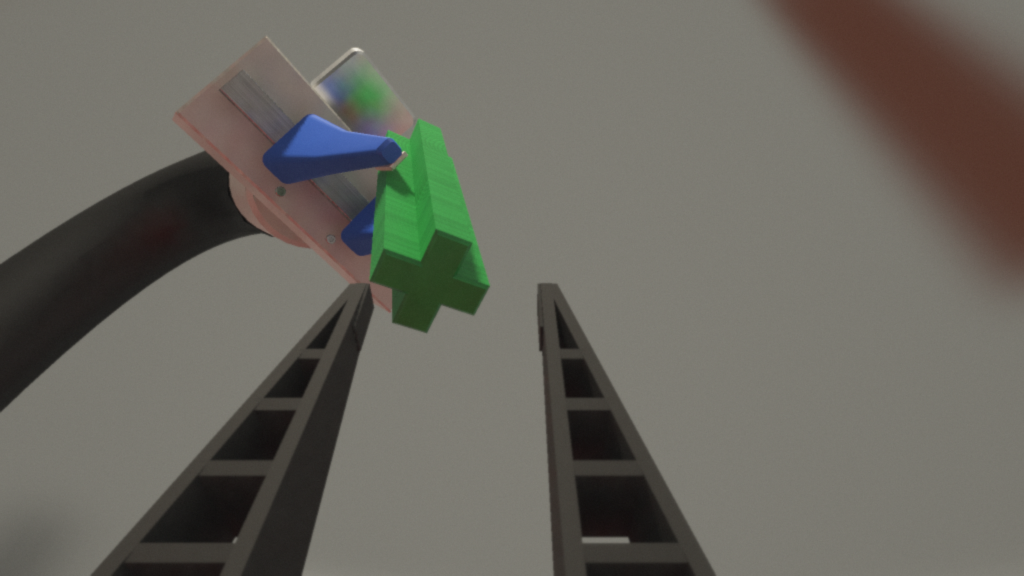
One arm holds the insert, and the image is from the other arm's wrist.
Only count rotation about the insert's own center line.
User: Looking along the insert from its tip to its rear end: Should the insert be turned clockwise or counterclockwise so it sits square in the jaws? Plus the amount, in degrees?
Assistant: Clockwise, 28°

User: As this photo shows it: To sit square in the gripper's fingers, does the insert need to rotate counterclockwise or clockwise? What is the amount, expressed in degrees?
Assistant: Clockwise, 28°

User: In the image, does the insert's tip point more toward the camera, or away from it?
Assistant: Toward

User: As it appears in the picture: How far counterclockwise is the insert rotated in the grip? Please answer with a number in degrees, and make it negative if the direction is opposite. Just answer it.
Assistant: 28
